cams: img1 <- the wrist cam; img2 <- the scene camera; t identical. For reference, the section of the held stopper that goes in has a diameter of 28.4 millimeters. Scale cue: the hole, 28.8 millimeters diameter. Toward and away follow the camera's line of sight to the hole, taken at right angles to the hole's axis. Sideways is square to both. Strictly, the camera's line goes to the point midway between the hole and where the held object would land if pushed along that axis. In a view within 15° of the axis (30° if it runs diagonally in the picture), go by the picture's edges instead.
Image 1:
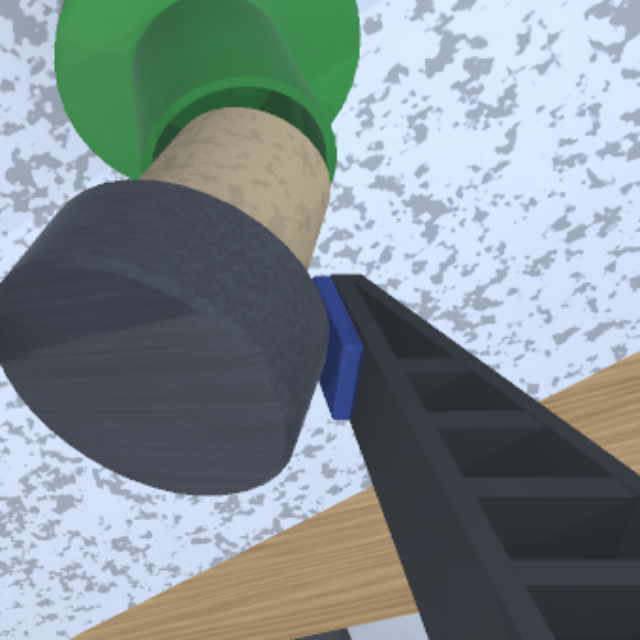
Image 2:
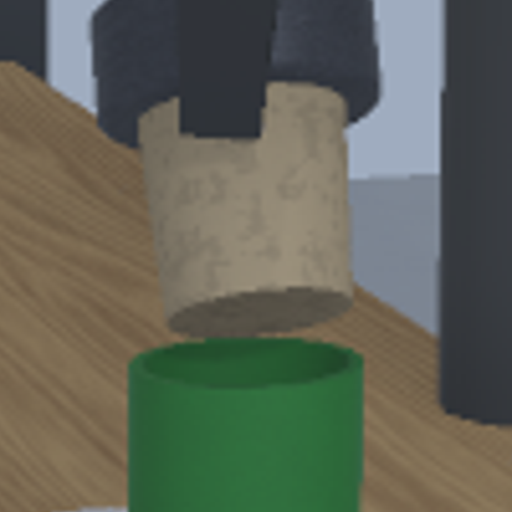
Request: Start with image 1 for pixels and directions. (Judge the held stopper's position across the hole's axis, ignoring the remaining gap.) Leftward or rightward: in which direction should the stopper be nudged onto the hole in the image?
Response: Leftward
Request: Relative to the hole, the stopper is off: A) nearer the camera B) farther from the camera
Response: A
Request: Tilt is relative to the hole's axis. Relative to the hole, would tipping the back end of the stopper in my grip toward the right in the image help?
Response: Yes
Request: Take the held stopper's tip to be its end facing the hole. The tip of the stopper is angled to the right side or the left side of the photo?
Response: It is angled to the right side.
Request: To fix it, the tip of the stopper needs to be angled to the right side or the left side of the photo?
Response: It needs to be angled to the left side.
